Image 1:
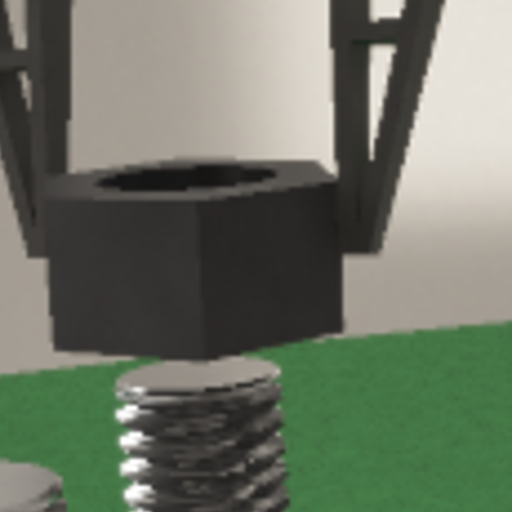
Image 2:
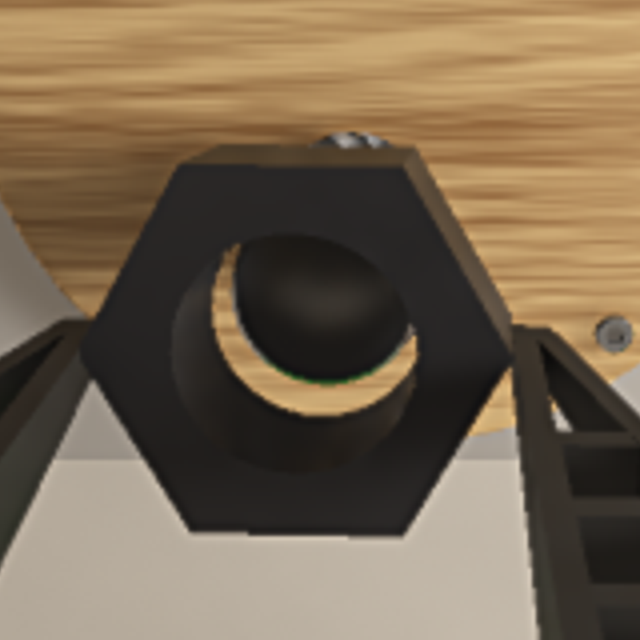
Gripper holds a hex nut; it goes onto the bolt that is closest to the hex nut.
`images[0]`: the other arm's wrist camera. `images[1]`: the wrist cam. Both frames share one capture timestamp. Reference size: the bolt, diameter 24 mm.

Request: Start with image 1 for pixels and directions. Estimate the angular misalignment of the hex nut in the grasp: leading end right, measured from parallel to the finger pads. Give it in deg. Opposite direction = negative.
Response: -3
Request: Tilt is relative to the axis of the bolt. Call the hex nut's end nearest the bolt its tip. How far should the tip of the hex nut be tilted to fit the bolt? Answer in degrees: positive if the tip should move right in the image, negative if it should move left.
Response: +2°
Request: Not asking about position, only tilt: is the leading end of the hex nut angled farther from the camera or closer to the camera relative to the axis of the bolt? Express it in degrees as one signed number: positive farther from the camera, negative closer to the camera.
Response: 4
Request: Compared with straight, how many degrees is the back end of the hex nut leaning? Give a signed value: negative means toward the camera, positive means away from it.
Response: -4°
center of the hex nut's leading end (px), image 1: [194, 323]
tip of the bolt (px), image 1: [197, 372]
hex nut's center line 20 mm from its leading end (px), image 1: [186, 180]
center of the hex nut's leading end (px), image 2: [319, 311]
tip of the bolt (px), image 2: [325, 296]
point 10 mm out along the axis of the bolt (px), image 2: [319, 318]
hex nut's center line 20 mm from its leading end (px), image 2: [294, 354]
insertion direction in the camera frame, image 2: [-0.01, -0.24, 0.97]
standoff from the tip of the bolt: 7 mm
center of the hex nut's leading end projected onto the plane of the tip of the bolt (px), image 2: [324, 296]
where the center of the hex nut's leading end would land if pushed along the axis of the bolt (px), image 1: [198, 372]
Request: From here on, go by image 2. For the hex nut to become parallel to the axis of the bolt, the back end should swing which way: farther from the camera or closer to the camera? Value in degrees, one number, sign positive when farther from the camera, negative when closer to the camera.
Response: 1
